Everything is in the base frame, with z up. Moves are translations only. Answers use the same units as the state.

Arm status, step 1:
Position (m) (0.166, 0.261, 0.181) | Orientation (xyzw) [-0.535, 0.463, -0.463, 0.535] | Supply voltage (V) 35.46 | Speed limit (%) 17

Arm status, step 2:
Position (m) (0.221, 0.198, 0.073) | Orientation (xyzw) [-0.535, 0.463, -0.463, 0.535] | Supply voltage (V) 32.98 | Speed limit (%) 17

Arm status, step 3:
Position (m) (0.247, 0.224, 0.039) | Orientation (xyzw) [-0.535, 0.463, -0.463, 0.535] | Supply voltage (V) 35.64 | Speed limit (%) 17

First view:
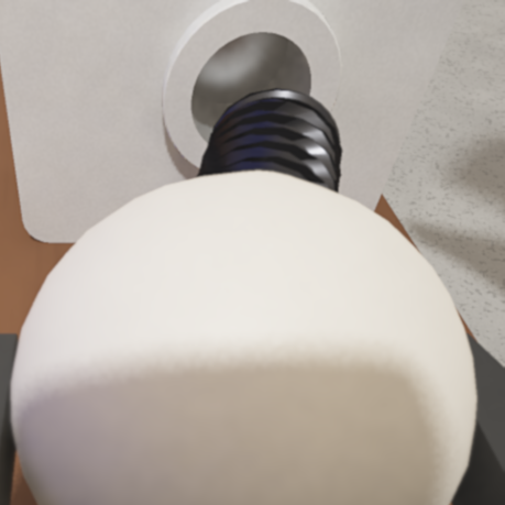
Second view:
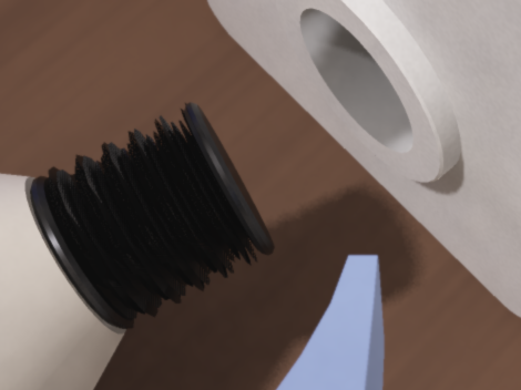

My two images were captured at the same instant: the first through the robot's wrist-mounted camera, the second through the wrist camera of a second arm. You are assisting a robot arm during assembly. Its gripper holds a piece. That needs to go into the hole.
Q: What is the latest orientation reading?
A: [-0.535, 0.463, -0.463, 0.535]

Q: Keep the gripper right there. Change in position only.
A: (0.000, 0.000, 0.000)

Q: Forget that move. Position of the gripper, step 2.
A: (0.221, 0.198, 0.073)

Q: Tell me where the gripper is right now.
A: (0.247, 0.224, 0.039)
